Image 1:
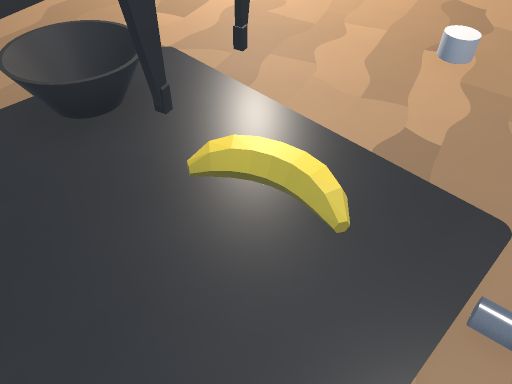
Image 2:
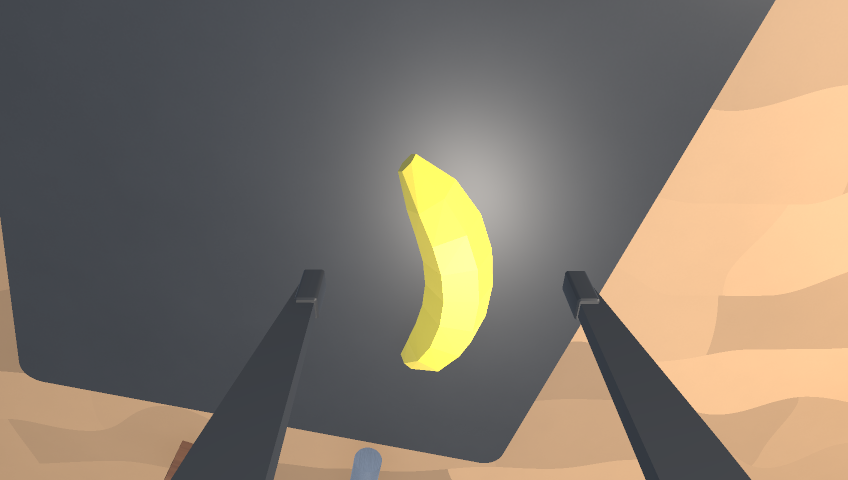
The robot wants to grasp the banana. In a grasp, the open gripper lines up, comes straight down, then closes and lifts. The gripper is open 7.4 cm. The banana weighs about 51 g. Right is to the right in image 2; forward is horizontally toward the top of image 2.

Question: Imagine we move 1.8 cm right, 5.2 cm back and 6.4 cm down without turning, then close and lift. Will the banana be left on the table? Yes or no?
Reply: No

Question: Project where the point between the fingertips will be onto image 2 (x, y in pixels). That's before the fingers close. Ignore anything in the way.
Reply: (475, 290)

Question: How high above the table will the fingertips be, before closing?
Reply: 0.7 cm

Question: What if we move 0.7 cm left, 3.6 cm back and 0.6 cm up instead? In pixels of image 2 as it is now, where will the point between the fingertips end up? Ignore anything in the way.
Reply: (423, 377)

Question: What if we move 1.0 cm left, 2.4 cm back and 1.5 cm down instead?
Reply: (413, 309)

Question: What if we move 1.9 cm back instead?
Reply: (443, 326)

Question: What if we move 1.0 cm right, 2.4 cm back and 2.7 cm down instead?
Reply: (466, 289)
